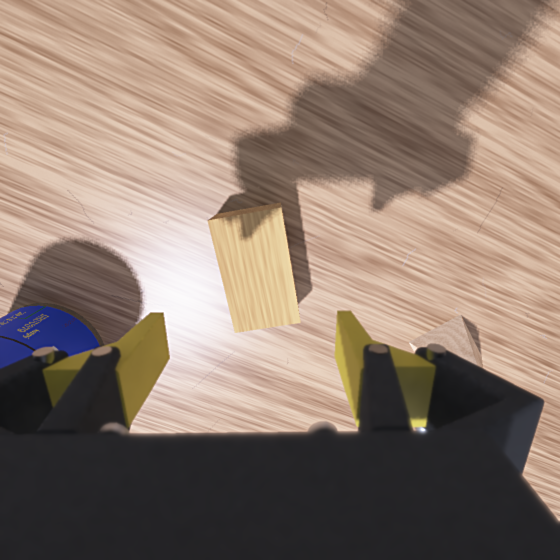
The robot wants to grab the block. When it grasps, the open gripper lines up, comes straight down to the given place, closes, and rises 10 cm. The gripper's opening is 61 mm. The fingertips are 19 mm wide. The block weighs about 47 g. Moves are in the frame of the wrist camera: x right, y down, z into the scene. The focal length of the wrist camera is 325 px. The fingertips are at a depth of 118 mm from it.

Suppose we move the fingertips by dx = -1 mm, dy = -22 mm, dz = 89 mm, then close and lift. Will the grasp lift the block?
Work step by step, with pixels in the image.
Open fingertips: (214, 276) and (310, 276)
Their height above the table: 9 mm
Way in: clear.
The fingers overlap it by 19 mm from their tips.
Width at the pads: 43 mm
Once gripped, the pads press on it about 10° from head-on.
Weight: about 47 g
Center of mass: (257, 267), 7 mm horizontally from the middle of where it's gripped
The pads can hold that.
Answer: Yes.

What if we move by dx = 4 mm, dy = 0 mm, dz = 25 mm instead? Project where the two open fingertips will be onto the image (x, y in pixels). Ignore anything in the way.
(195, 326) and (334, 325)

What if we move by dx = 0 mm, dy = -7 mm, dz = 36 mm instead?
(193, 307) and (322, 306)

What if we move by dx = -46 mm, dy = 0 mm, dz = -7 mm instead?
(26, 339) and (205, 337)

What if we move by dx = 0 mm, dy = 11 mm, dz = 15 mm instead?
(179, 356) and (329, 354)

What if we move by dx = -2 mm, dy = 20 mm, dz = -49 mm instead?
(78, 471) and (365, 468)

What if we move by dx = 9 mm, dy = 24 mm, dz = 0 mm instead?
(191, 403) and (360, 401)

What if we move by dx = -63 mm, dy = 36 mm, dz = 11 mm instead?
(18, 420) and (172, 419)

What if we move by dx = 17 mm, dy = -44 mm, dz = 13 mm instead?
(221, 220) and (373, 219)
